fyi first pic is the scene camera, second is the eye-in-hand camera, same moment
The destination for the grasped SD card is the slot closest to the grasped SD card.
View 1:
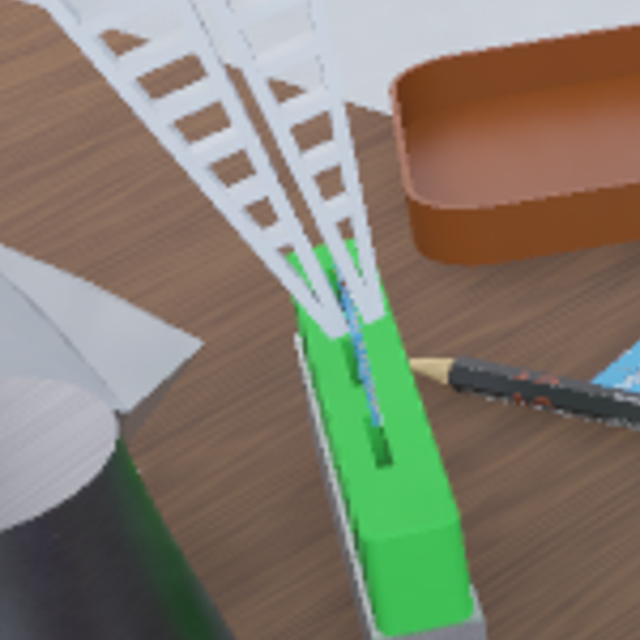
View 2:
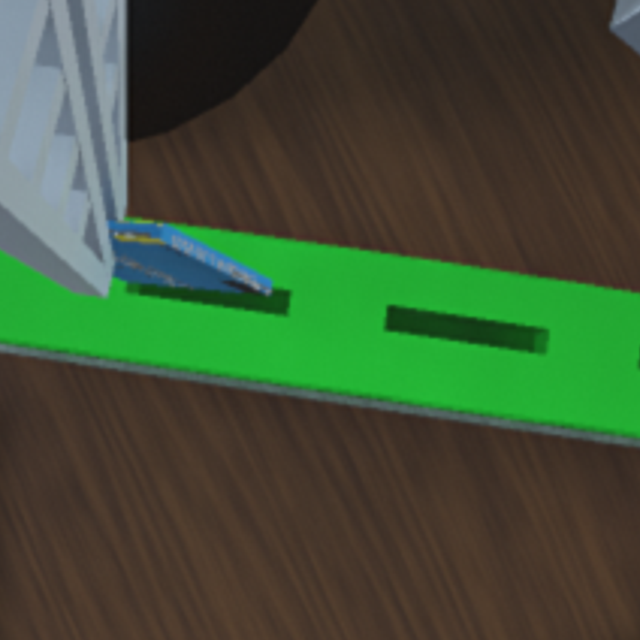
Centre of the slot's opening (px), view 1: (378, 440)
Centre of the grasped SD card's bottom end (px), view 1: (368, 386)
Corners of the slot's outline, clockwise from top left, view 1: (361, 416), (379, 413), (395, 465), (377, 469)
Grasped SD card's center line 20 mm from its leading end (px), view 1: (355, 330)
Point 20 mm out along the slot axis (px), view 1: (365, 365)
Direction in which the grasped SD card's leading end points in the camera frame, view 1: [0.14, 0.67, 0.73]
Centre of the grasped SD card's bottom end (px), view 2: (197, 281)
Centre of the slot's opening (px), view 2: (207, 291)
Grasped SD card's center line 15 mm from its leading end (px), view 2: (145, 257)
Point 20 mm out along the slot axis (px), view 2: (192, 277)
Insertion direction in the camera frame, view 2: [0.09, 0.04, 1.00]
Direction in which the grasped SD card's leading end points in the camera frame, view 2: [0.43, 0.15, 0.89]
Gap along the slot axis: 14.6 mm
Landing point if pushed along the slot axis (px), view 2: (207, 291)
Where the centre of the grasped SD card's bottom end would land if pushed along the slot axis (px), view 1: (378, 440)
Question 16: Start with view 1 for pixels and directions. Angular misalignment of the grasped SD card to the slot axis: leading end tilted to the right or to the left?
Right
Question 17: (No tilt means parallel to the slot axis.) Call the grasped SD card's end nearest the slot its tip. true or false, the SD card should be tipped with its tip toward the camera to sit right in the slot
true
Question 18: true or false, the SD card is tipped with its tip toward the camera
false
